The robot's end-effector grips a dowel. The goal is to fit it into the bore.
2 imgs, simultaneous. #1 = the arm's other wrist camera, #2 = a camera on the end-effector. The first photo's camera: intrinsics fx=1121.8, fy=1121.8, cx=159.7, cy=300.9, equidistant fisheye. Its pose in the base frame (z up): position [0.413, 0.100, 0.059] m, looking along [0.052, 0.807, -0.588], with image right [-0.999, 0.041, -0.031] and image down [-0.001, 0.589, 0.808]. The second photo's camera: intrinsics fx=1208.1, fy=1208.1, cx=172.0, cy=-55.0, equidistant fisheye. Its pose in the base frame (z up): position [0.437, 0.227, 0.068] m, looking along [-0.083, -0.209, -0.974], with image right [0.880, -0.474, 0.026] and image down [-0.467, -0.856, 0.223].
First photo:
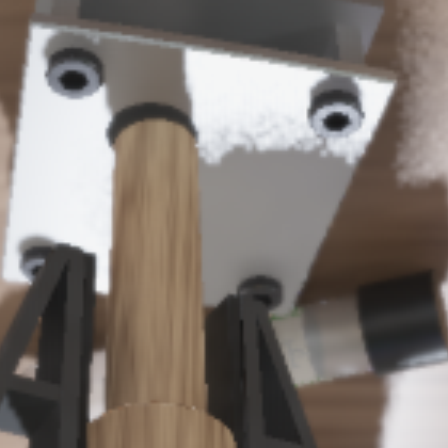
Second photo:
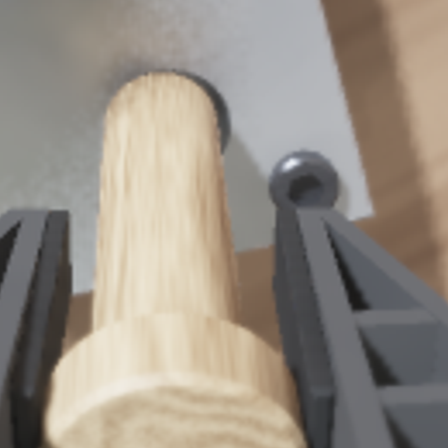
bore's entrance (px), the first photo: [152, 136]
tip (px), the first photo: [155, 151]
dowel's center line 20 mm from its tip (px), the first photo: [155, 285]
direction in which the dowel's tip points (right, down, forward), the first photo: [0.00, -0.77, 0.63]
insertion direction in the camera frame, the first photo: [0.03, -0.81, 0.59]
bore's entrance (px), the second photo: [170, 126]
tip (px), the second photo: [160, 124]
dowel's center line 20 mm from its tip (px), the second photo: [165, 243]
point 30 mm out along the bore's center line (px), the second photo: [182, 295]
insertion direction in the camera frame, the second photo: [-0.03, -0.22, 0.97]
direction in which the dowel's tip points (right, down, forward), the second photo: [-0.02, -0.29, 0.96]
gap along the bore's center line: 1.4 mm
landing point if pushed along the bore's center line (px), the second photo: [160, 119]
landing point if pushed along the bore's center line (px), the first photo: [156, 142]

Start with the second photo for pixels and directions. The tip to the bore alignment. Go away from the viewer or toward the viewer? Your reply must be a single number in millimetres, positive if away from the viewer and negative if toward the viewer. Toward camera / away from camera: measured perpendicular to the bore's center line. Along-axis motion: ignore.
+0.8

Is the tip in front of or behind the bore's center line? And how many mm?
0.8 mm in front

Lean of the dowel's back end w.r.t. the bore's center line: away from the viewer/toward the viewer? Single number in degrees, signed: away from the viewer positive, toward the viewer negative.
+4

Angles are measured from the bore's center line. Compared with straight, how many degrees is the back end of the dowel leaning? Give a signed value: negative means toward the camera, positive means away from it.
+4°

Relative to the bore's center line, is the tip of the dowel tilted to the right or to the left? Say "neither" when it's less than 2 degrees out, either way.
neither
